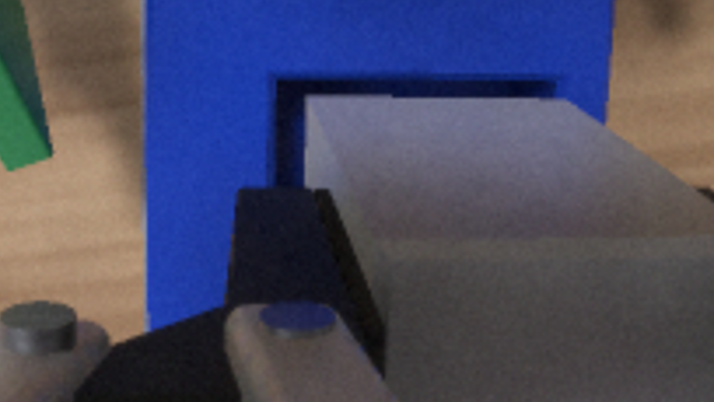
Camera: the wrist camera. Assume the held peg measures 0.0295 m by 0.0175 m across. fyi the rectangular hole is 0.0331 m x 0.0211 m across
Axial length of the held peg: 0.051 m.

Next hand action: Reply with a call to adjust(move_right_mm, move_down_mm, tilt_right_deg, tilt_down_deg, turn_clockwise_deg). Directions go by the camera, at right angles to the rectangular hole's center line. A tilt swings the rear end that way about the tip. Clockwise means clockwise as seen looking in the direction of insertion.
adjust(-1.1, 0.9, 0, 0, 0)
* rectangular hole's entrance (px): (416, 170)
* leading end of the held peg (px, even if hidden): (432, 171)
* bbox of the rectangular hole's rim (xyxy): [273, 79, 558, 256]
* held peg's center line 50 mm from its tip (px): (563, 349)
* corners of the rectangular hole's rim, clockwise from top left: (276, 79), (558, 83), (544, 254), (273, 256)
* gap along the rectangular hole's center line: 3.8 mm
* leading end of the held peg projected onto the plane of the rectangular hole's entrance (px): (426, 162)
